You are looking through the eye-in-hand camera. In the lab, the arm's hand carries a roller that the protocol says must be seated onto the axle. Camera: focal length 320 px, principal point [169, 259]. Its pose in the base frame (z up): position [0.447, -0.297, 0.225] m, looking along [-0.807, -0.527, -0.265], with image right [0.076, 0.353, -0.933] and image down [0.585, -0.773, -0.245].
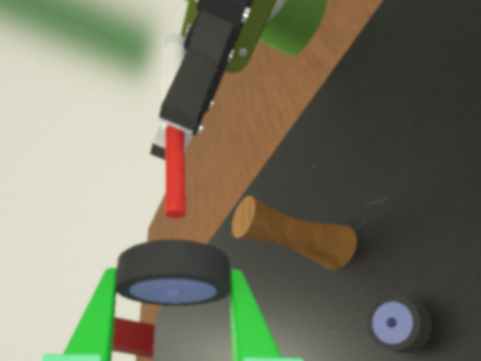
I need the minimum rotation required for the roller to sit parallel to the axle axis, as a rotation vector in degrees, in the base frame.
[1, 2, -4]

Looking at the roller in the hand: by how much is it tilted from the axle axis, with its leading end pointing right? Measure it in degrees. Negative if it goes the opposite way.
1

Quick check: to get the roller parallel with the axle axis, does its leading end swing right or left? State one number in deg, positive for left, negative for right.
1

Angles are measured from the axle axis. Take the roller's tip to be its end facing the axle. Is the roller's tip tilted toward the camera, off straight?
No.

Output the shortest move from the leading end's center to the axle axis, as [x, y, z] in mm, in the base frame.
[2.3, 3.0, 0.4]

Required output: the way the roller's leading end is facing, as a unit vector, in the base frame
[-0.84, 0.53, 0.12]

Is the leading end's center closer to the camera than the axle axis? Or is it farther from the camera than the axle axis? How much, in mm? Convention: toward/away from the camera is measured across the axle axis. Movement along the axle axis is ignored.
Farther, 4 mm

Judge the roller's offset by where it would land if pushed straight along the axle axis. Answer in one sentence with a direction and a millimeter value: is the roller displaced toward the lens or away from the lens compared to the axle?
It is displaced 4 mm away from the lens.

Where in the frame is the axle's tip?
[175, 214]

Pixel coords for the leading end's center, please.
[173, 261]

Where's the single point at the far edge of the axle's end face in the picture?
[175, 218]

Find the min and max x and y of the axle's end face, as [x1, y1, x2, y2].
[165, 209, 186, 218]

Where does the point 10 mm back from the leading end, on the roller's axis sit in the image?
[173, 289]

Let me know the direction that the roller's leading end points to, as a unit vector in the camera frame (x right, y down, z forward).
[0.02, -0.93, 0.37]

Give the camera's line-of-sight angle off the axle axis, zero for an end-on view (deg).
65°

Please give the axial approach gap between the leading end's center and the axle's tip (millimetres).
16 mm

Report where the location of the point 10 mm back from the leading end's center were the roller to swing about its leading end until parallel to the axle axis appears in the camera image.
[173, 290]

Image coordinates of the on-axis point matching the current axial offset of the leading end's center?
[176, 258]

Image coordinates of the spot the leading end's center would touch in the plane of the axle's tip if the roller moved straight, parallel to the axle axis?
[173, 218]

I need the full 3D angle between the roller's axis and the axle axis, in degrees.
5°
